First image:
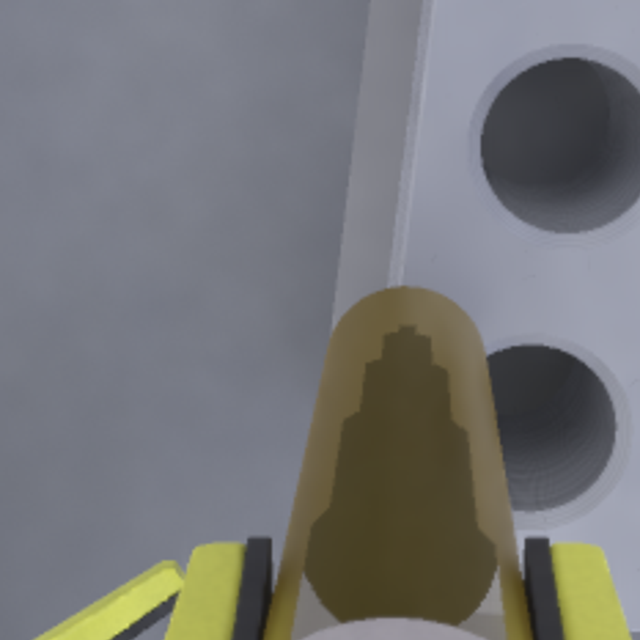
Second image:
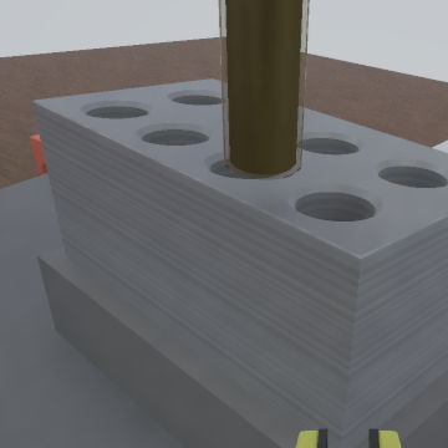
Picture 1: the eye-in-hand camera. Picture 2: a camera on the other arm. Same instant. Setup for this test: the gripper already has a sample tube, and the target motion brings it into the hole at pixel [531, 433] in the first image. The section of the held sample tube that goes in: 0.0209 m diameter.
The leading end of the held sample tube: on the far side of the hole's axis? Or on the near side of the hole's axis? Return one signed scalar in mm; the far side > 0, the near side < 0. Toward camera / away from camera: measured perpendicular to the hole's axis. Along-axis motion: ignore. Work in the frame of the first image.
-16
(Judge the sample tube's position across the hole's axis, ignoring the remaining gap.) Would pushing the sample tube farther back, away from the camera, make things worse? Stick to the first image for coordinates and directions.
No
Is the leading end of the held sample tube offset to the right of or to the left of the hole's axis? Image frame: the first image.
Left
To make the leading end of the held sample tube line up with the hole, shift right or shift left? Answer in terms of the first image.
Right
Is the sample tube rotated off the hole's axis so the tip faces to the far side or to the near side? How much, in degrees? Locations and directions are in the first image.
Near side, 1°
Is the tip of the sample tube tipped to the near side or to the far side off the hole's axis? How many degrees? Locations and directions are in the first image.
Near side, 1°
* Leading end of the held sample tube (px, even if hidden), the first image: [406, 362]
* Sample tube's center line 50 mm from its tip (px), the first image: [402, 503]
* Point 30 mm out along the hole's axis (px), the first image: [552, 507]
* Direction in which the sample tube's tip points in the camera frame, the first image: [0.01, -0.16, 0.99]
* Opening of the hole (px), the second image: [336, 201]
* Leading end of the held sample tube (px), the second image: [263, 166]
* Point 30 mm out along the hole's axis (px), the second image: [343, 96]
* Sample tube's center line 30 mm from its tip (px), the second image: [264, 47]
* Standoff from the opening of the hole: 12 mm
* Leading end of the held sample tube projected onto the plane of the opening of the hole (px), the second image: [263, 205]
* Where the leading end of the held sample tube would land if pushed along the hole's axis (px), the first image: [405, 341]
